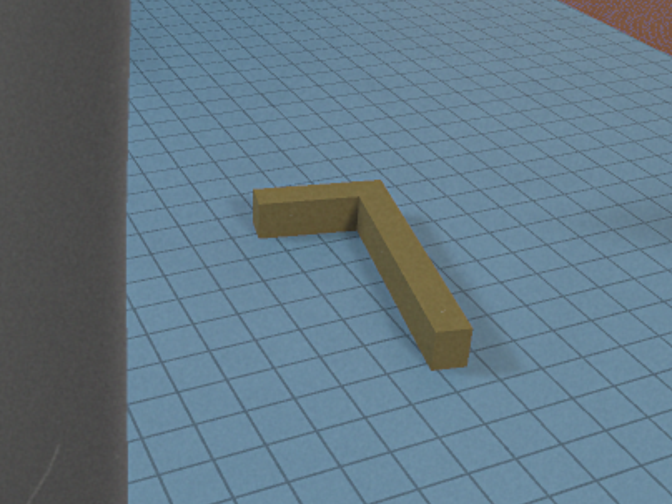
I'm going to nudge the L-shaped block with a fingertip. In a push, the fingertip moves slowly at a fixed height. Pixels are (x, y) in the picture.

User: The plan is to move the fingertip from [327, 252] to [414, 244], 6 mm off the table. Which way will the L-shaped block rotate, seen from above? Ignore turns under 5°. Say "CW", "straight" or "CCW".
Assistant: CW
